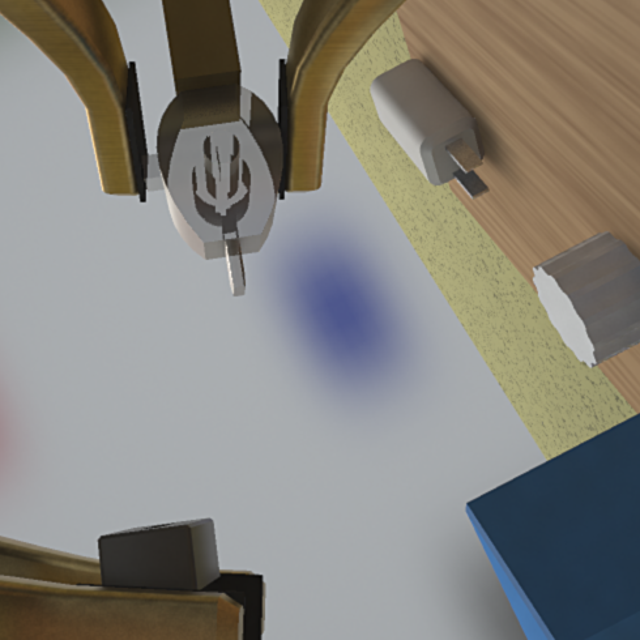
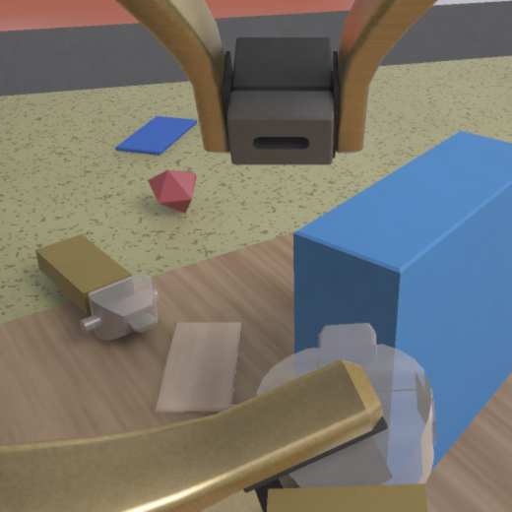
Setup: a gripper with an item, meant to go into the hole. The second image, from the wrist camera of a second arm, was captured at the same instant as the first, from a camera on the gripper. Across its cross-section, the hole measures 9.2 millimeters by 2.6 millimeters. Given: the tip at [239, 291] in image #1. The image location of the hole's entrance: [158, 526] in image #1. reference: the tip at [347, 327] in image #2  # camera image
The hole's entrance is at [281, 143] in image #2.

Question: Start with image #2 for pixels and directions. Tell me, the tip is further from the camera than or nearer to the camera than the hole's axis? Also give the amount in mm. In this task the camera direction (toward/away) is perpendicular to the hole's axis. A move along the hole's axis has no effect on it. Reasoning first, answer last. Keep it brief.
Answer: Image #2: tip at [347, 327], hole at [281, 143]
Image #1: tip at [239, 291], hole at [158, 526]
Let g be the gap along the axis, d the offset away from image #2's camera, and s the offset to the right in image #2
s ≈ 10.1 mm
In image #2 it looks 26.8 mm out along the axis: 0.66 g + 0.75 d - 0.05 s = 26.8
In image #1 it looks 28.1 mm out along the axis: 1.0 g + 0.02 s = 28.1
Solving: g = 27.9 mm, d = 11.9 mm
=> further, 11.9 mm
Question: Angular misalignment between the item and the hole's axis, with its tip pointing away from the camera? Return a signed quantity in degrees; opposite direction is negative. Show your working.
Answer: Tip at [347, 327]
20 mm back along its center line: [348, 452]
If it were straight, that would be at [352, 453]
The difference has a component of 1.6 px nearer to the camera
At about 3.46 px/mm, that's 1.6 / 3.46 = 0.5 mm
Its tail end leans asin(0.5 / 20) = 1° that way, so its tip points further from the camera
=> 1
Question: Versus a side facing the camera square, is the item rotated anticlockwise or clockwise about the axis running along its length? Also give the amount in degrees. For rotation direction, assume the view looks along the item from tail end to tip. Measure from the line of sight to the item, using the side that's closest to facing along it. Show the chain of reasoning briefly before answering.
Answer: Across its tip, its midline runs from [323, 328] to [370, 325]
Square to the camera, that would run from [323, 327] to [370, 327]
So it's rolled about 5° anticlockwise
=> anticlockwise, 5°
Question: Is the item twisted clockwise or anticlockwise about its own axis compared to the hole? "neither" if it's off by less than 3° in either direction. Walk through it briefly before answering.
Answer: Across its tip, its midline runs from [323, 328] to [370, 325]
Matched to the hole, that would run from [323, 326] to [370, 327]
So it's rolled about 8° anticlockwise
=> anticlockwise
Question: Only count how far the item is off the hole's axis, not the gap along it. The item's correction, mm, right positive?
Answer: -10.1 mm
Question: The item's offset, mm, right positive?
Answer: 10.1 mm
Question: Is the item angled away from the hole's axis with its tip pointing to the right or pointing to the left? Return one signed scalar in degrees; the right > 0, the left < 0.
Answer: 2
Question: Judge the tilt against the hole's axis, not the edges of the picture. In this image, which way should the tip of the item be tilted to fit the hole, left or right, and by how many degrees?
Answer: Left, 2 degrees
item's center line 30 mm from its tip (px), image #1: [205, 78]
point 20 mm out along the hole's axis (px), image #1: [140, 355]
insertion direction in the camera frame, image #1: [0.13, 0.97, -0.22]
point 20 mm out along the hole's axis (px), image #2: [277, 234]
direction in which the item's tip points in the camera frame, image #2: [0.03, -0.72, 0.69]
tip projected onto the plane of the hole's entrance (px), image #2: [341, 194]
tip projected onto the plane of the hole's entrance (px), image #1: [268, 509]
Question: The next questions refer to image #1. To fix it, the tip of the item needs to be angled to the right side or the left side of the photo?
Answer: It needs to be angled to the left side.
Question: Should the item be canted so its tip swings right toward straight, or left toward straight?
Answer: Left
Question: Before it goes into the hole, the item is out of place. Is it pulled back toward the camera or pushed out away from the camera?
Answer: Pushed out
